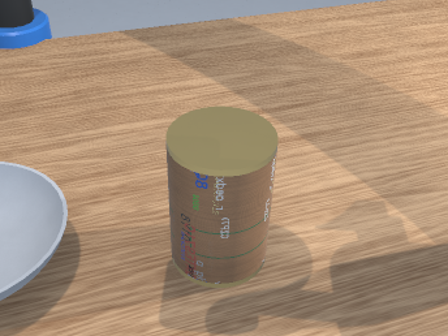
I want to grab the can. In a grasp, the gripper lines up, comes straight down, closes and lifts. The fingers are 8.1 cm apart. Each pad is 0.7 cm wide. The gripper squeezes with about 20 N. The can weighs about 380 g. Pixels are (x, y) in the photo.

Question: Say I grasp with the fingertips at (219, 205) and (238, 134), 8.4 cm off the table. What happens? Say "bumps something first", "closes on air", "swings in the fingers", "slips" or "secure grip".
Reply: secure grip
